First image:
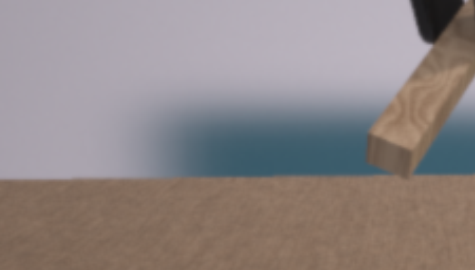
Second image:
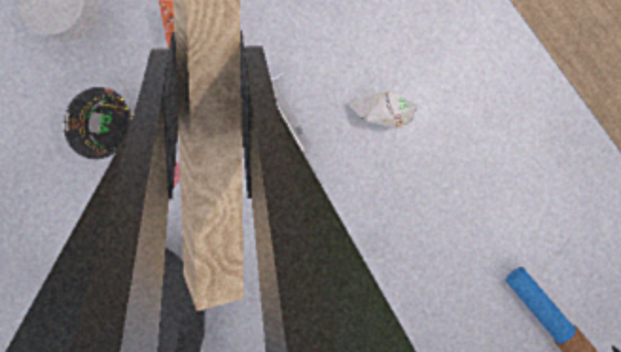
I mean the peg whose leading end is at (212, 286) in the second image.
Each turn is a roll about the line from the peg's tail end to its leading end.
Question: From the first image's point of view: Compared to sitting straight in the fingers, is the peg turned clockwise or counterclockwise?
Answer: clockwise
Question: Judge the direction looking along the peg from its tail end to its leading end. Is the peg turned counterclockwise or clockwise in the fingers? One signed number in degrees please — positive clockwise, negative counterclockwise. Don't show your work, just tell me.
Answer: -17
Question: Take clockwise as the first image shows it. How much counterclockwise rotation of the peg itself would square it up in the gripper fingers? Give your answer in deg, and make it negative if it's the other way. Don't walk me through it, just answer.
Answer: 17
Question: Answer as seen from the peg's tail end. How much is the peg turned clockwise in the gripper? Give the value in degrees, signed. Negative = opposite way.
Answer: -17
